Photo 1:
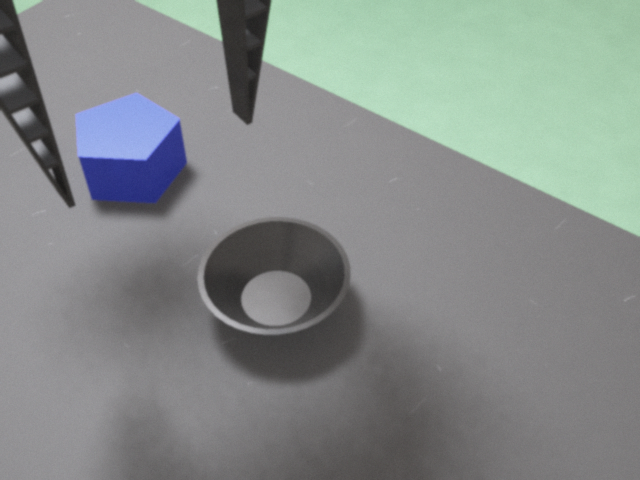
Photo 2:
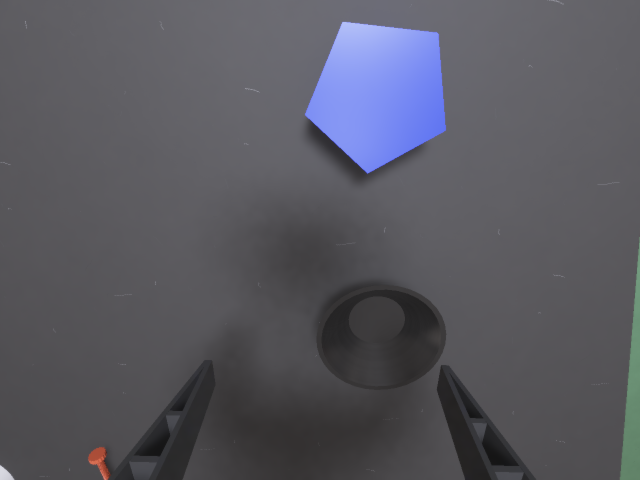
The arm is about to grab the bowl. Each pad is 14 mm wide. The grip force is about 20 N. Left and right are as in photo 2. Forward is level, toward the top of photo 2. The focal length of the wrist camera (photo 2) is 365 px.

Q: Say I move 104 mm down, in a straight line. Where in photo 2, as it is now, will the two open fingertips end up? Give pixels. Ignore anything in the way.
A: [256, 266] and [398, 269]

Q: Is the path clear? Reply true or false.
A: false

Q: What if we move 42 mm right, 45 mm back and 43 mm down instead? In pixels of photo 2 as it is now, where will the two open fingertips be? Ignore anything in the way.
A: [312, 380] and [480, 383]

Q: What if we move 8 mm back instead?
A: [215, 386] and [436, 391]

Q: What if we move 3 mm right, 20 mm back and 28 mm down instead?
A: [239, 363] and [425, 367]

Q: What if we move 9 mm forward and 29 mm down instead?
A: [228, 317] and [425, 321]
